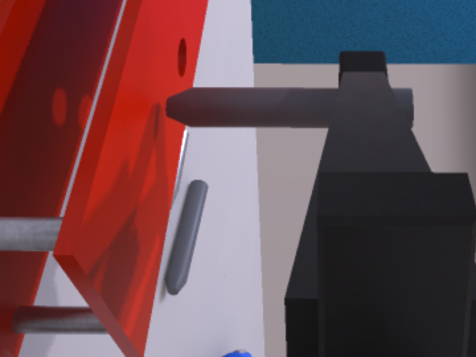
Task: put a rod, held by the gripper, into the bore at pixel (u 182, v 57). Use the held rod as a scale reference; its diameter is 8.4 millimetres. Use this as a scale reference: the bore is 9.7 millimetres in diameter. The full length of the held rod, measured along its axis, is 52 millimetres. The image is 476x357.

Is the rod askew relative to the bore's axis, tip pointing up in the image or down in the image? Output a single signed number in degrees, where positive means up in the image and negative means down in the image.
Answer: 0

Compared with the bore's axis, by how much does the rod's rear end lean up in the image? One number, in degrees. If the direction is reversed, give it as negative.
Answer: 0

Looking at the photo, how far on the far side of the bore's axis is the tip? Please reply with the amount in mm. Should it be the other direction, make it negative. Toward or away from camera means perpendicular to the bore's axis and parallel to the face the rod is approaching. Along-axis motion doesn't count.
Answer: -20.6

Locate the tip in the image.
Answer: x=167, y=107

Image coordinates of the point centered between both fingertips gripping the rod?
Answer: x=361, y=94

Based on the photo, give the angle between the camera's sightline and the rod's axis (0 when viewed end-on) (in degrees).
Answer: 76°

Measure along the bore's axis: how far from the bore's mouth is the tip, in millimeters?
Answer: 2.1 mm

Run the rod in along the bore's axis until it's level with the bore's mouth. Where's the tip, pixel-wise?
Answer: x=158, y=107
